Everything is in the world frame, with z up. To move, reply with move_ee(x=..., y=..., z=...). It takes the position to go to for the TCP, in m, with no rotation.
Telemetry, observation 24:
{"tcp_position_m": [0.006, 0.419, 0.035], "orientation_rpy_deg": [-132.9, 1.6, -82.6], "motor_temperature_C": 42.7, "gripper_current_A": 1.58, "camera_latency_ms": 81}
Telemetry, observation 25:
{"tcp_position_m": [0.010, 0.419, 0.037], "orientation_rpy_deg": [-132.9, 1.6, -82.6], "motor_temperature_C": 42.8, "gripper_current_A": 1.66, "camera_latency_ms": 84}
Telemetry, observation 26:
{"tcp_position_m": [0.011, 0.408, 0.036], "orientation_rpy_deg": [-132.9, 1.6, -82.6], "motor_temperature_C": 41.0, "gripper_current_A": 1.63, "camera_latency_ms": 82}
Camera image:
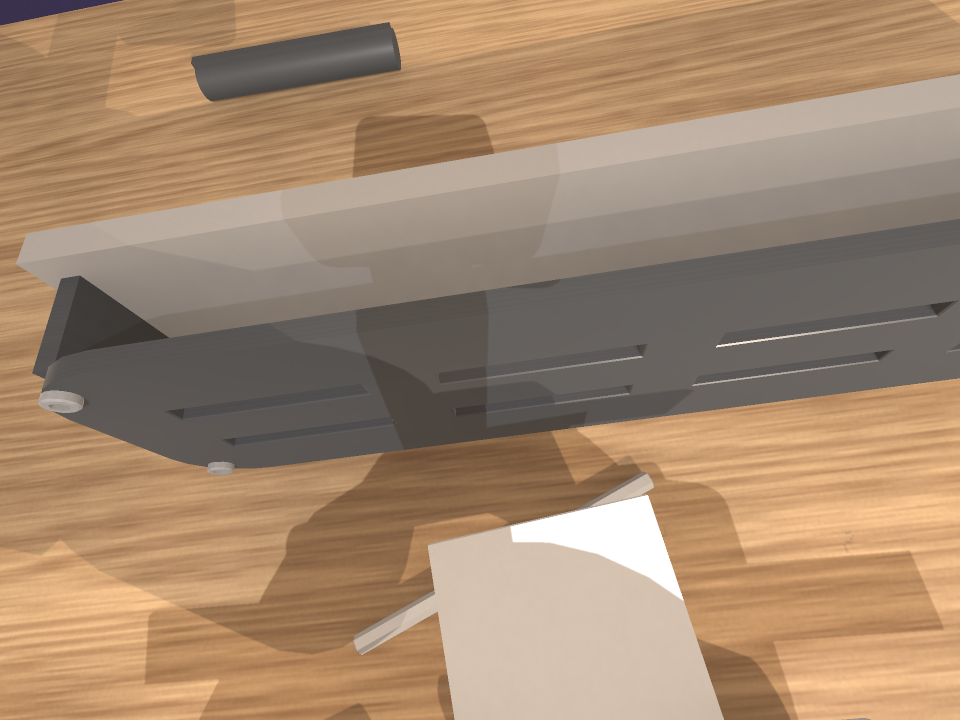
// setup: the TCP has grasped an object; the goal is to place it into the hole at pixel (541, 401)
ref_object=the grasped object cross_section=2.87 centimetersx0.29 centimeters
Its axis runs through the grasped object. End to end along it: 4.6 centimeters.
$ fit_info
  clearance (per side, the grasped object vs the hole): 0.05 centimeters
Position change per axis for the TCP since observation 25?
[0.001, -0.011, -0.001]

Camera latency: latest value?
82 ms
